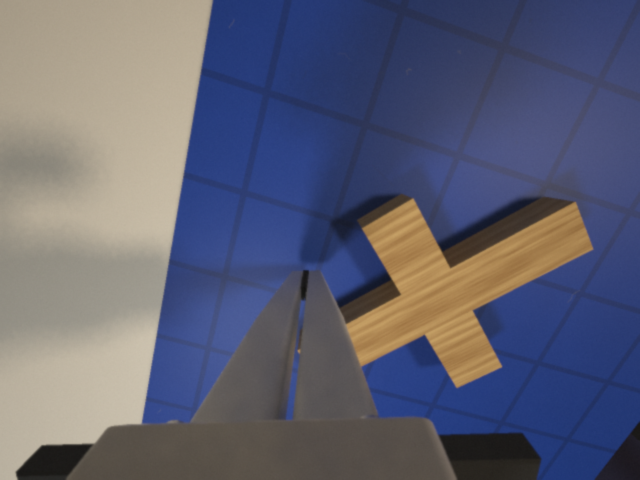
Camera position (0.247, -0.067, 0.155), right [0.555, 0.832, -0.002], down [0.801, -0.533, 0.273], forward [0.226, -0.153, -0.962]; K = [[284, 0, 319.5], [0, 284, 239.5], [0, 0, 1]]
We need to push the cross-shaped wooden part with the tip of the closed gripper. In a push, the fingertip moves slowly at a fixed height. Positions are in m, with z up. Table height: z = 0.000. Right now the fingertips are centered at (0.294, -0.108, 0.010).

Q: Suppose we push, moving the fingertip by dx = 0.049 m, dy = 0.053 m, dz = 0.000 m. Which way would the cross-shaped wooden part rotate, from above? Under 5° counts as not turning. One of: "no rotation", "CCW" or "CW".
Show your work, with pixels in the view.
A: The push goes from (306, 275) to (434, 295).
In the view, it goes mostly right.
The center of mass is at (430, 294).
The push's line passes through the center of mass.
Pushing right, through the center of mass, slides it with almost no turn.
Answer: no rotation

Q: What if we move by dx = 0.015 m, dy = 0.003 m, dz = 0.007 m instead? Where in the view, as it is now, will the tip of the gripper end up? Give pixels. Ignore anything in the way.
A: (325, 300)

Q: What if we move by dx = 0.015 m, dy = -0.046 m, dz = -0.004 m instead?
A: (258, 332)
